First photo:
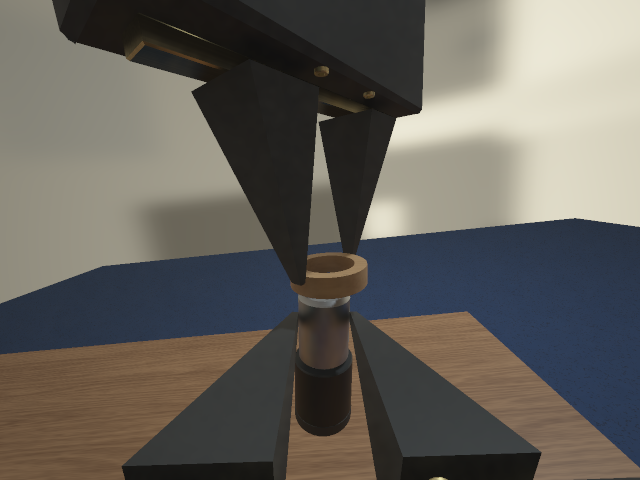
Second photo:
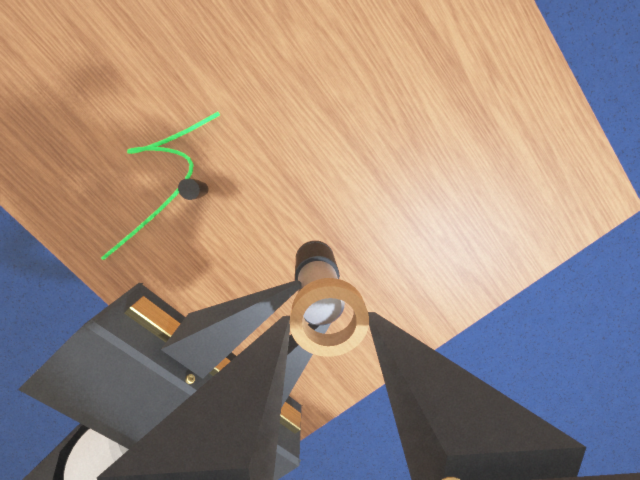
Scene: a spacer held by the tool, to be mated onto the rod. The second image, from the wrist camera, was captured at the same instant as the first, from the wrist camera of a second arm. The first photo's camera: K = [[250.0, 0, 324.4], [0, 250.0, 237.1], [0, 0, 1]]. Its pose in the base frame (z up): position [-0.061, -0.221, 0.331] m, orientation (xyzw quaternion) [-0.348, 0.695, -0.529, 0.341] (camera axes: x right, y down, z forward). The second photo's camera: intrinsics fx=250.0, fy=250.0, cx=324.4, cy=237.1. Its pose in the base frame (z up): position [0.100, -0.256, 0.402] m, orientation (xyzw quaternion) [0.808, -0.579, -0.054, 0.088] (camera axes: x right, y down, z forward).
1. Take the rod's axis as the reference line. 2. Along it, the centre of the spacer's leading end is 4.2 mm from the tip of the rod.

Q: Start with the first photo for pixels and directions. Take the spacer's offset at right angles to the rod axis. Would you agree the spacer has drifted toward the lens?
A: No
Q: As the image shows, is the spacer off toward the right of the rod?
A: Yes
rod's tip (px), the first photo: (324, 291)
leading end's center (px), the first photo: (329, 281)
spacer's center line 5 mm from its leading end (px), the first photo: (328, 272)
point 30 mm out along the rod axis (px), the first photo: (324, 232)
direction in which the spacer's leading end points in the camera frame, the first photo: [0.05, 0.97, 0.22]
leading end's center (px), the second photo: (328, 311)
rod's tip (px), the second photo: (321, 307)
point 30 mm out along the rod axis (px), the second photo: (326, 347)
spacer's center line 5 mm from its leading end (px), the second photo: (329, 317)
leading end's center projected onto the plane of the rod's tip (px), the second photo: (327, 307)
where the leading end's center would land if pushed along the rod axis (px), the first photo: (328, 289)
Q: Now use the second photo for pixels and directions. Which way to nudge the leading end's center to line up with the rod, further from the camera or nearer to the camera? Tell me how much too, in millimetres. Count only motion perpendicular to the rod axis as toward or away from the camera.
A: 1 mm nearer
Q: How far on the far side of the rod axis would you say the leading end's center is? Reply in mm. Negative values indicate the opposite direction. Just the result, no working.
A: 1
